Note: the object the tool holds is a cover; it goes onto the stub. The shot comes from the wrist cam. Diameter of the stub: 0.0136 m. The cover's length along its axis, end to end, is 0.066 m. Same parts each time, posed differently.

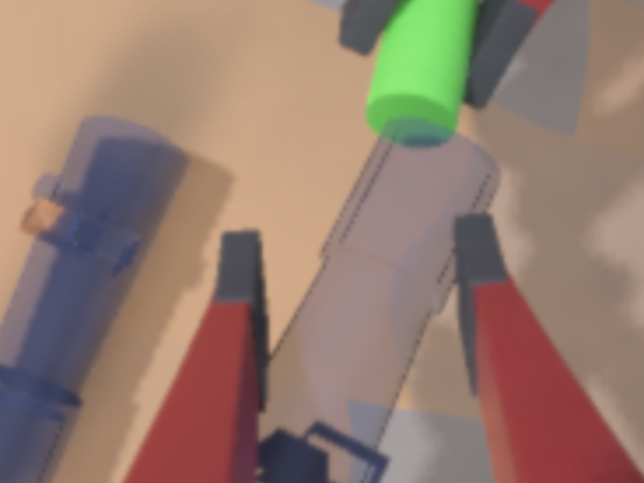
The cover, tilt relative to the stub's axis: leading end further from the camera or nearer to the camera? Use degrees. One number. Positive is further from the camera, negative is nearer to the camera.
-10
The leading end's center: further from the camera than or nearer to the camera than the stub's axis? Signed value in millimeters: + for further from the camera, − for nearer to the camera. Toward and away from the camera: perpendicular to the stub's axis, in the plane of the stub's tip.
-0.9

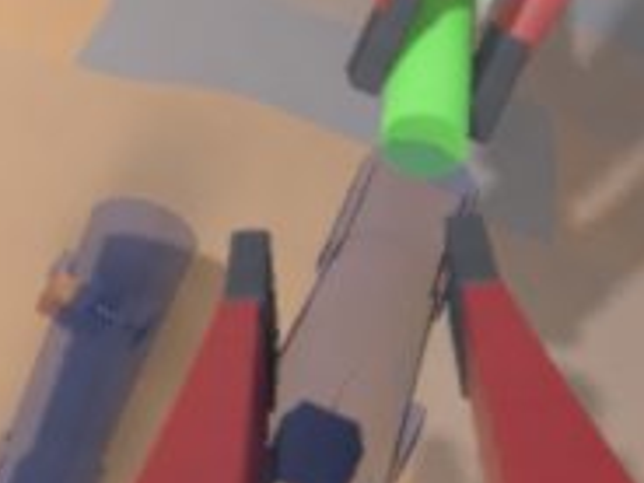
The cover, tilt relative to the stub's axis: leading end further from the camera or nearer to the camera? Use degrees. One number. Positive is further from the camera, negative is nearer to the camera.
5
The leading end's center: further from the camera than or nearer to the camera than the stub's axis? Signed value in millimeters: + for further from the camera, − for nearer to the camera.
-2.4

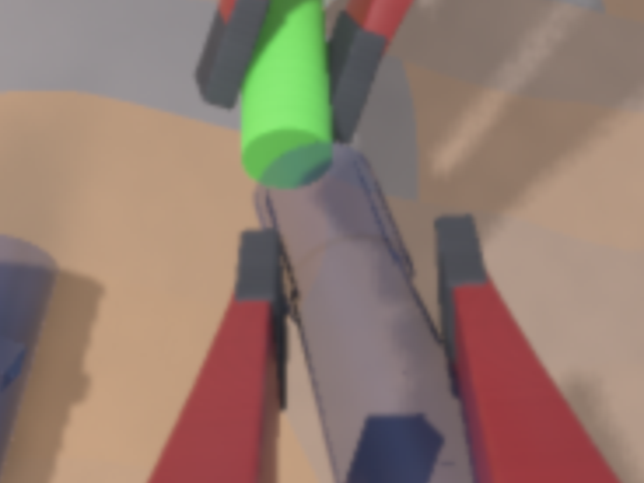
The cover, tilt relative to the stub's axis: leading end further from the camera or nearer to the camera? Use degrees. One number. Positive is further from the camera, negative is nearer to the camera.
10
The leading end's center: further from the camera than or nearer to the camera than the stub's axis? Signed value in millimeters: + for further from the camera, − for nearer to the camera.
1.8
